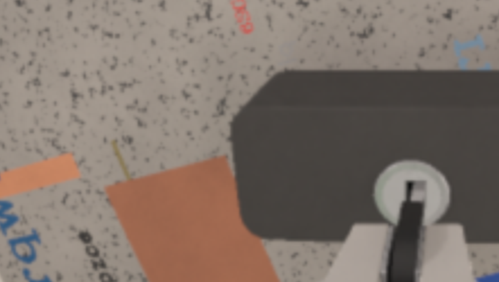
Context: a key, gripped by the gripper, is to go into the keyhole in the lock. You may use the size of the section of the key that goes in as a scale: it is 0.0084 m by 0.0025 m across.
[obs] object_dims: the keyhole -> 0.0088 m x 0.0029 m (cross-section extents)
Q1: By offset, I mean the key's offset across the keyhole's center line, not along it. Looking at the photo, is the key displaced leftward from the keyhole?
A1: No

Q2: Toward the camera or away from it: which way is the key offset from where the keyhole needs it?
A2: Toward

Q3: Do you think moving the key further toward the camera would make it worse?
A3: Yes
